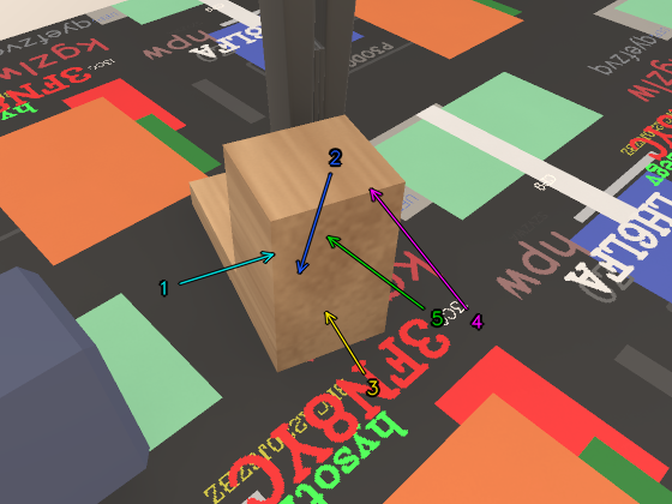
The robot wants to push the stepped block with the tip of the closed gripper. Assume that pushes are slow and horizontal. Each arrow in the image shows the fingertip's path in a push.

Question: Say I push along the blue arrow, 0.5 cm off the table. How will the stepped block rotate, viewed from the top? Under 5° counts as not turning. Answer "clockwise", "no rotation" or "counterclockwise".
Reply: counterclockwise
